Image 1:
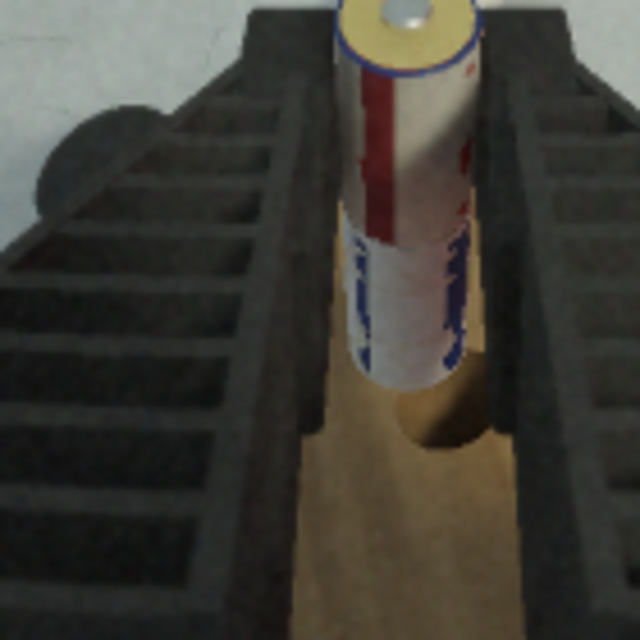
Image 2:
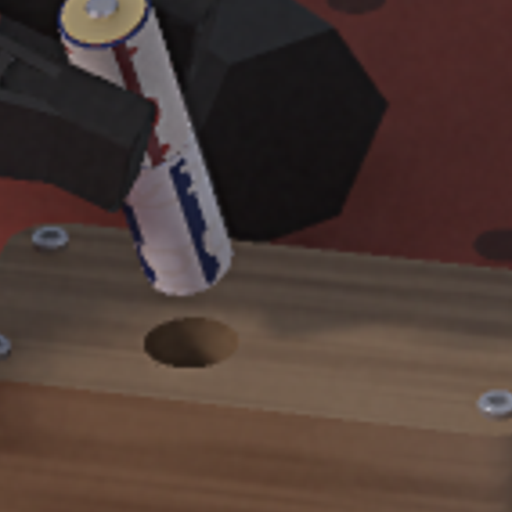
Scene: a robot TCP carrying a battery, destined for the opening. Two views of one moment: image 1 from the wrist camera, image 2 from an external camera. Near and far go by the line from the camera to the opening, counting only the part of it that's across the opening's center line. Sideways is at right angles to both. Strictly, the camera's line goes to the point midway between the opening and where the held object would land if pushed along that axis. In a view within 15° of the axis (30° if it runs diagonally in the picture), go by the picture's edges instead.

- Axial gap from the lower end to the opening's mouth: 11.0 mm
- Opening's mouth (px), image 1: (450,398)
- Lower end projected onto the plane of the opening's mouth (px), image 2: (191,342)
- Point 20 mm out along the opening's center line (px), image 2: (185,195)

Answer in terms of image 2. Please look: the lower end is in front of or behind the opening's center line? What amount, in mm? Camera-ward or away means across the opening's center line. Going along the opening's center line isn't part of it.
0.1 mm behind

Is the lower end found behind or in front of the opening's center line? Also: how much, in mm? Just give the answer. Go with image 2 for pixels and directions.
0.1 mm behind
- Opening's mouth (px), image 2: (191,342)

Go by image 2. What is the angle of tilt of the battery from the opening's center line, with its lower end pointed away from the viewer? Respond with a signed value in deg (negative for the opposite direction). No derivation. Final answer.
19

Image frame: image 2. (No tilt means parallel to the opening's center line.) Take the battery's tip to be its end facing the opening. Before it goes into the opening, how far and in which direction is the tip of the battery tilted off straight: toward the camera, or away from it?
19° away from the camera
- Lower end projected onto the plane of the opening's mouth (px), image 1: (449,399)
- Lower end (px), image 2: (188,261)
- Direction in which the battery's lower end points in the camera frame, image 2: [0.24, 0.63, 0.74]
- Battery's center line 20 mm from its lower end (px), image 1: (407,215)
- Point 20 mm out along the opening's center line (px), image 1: (370,291)
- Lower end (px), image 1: (407,342)
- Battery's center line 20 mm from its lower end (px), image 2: (150,151)

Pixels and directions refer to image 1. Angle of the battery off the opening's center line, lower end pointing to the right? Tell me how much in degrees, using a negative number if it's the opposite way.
-18

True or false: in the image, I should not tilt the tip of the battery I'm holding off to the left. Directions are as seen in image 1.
True
